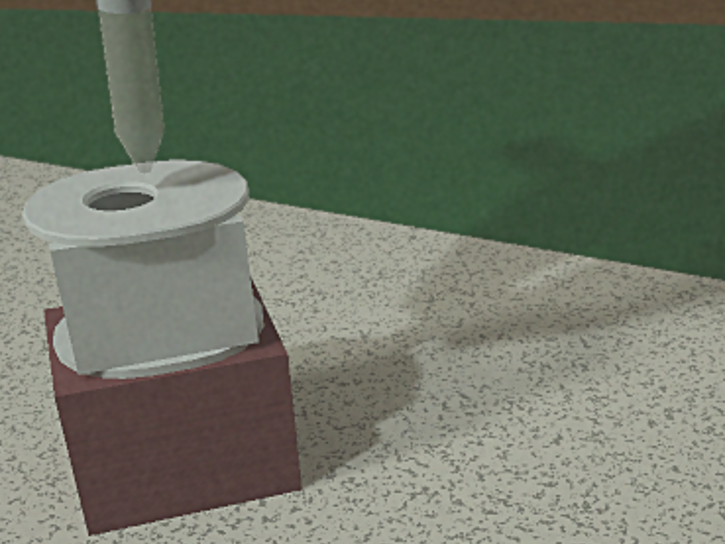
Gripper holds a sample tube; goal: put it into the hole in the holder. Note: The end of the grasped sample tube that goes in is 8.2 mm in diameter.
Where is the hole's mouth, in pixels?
(120, 195)

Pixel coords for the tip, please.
(144, 170)

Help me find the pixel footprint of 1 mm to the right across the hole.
5.9

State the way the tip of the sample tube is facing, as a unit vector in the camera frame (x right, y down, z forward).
[-0.03, 0.79, 0.61]

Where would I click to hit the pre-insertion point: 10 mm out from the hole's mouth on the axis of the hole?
(110, 140)

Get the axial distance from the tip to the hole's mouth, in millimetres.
3.7

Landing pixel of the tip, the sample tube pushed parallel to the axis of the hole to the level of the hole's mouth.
(148, 191)

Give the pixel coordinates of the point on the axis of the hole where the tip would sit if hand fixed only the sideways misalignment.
(116, 175)

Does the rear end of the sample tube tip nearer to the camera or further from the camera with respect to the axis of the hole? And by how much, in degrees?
4° nearer

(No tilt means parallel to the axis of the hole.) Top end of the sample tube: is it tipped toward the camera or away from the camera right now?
toward

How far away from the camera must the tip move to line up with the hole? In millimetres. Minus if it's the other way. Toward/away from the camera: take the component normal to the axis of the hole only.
-0.6

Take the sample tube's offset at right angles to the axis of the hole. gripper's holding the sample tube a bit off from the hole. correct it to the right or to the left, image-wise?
to the left

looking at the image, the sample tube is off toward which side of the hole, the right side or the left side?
the right side

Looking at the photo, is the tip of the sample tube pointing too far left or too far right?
It's pointing too far left.

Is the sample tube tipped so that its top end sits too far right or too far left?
right
